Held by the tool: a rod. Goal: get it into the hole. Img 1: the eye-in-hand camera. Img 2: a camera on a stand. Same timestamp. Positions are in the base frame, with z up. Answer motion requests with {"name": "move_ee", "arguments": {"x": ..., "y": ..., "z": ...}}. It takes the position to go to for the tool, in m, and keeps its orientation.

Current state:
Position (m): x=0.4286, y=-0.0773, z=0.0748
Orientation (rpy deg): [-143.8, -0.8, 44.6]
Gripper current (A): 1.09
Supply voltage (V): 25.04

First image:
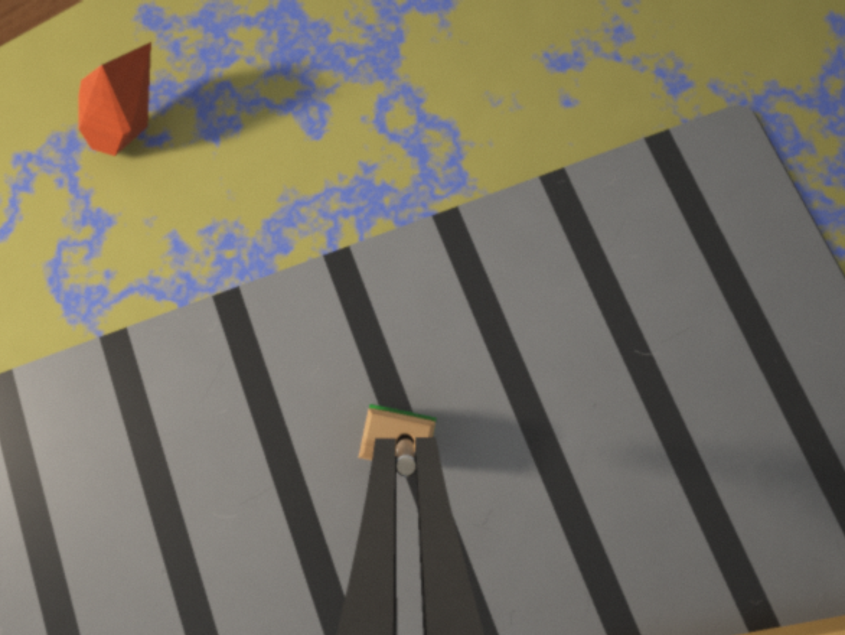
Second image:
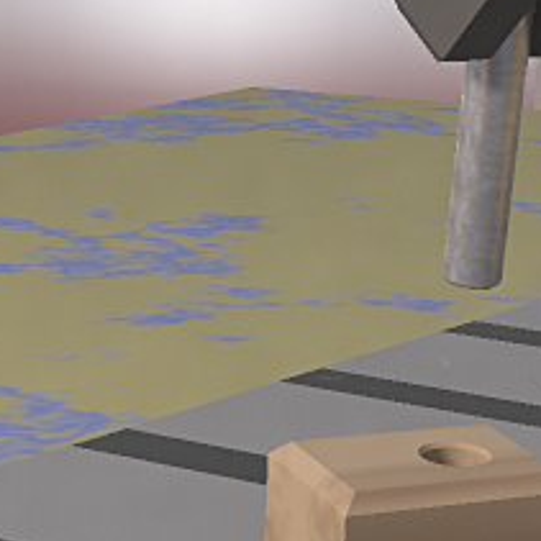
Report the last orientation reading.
[-143.8, -0.8, 44.6]
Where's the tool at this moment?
x=0.4286, y=-0.0773, z=0.0748
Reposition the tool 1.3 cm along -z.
{"name": "move_ee", "arguments": {"x": 0.4286, "y": -0.0773, "z": 0.0618}}
